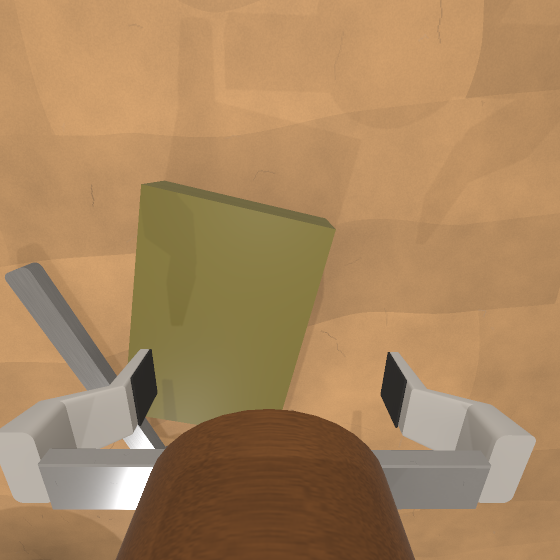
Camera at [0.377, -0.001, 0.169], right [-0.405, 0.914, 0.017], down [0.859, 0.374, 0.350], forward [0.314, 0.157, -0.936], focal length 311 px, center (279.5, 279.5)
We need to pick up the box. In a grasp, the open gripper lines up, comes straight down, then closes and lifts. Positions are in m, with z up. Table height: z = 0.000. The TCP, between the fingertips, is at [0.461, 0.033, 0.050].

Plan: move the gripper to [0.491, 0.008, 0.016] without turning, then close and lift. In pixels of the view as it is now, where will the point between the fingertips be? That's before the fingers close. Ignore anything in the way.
[209, 361]

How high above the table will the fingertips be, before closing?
0.016 m

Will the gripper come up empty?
No.
